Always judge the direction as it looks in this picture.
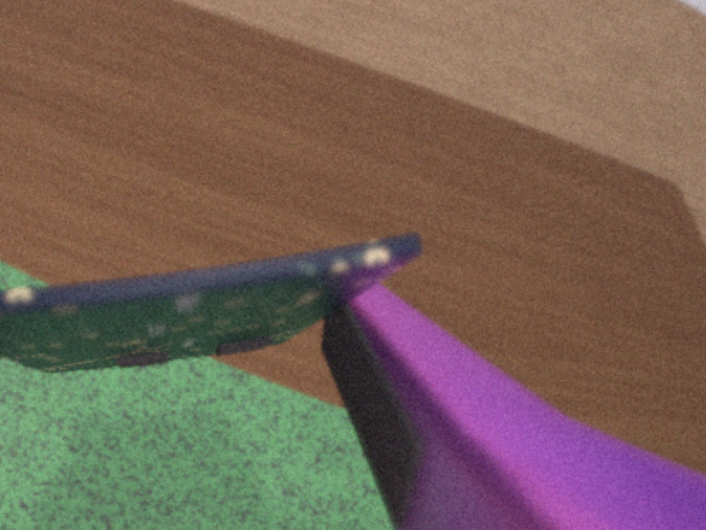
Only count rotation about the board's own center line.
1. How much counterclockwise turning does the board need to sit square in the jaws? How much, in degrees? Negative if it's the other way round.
-8
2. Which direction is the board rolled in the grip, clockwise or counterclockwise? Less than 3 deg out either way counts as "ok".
Counterclockwise
